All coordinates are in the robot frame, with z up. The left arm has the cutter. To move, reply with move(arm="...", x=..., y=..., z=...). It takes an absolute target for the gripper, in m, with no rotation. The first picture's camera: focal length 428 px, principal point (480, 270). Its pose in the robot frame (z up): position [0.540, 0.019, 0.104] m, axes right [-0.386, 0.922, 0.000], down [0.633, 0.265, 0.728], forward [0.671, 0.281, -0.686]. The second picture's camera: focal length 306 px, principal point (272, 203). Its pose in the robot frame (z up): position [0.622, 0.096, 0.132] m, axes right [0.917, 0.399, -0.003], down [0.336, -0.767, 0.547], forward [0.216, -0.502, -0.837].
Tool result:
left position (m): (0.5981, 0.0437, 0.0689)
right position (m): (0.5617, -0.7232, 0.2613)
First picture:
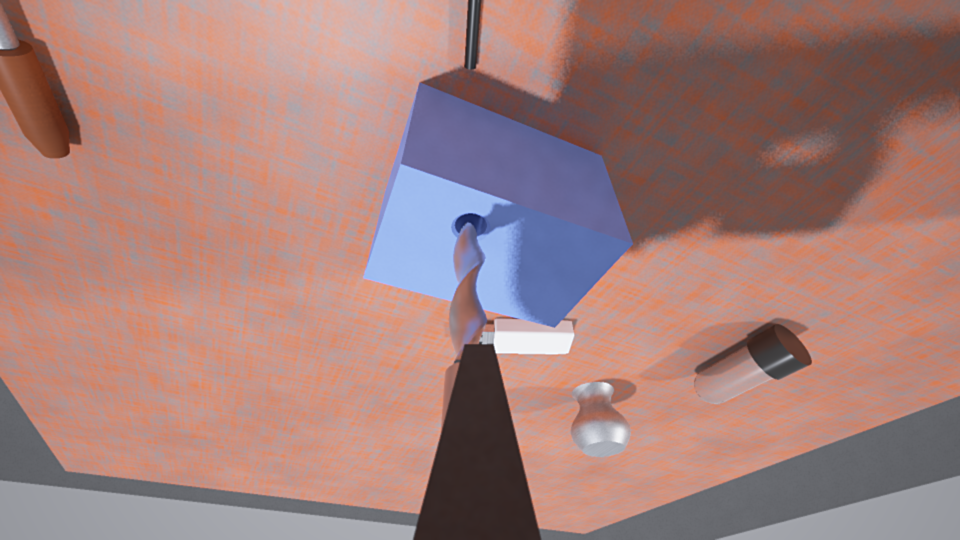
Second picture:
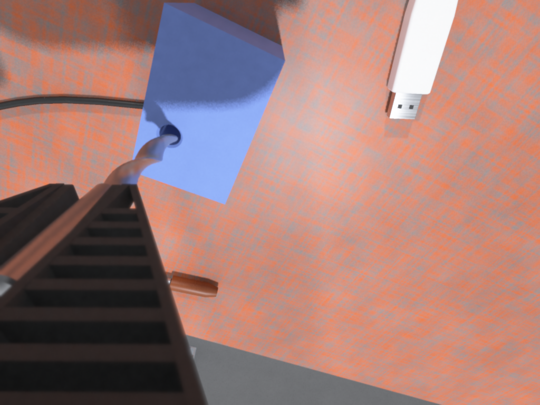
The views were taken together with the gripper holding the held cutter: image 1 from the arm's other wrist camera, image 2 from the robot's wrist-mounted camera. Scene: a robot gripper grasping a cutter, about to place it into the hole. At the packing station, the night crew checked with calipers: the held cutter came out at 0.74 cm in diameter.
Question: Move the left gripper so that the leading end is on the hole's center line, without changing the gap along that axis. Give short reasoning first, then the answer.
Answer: Now at (0.5981, 0.0437, 0.0689)
Move by (-0.0002, 0.0001, 0.0000)
x: 0.5981 - 0.0002 = 0.5979
y: 0.0437 + 0.0001 = 0.0438
z: 0.0689 + 0.0000 = 0.0689
Final answer: move(arm="left", x=0.5979, y=0.0438, z=0.0689)
